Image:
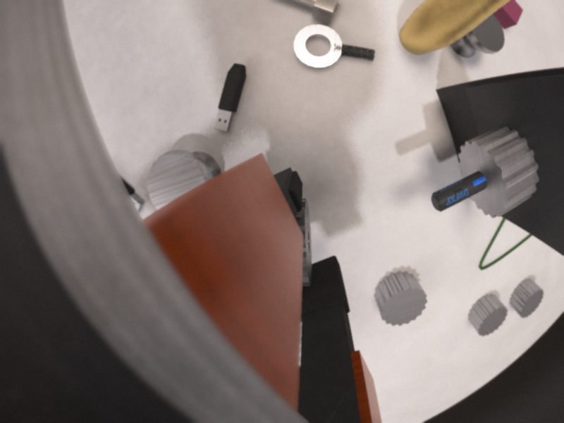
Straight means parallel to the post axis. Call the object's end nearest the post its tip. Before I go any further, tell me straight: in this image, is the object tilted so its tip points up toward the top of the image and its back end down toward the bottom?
No

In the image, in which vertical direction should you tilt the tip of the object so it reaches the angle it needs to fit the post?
Up

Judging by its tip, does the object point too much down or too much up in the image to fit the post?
down

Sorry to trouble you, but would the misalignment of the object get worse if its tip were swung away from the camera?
Yes

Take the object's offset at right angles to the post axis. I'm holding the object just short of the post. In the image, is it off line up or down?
up
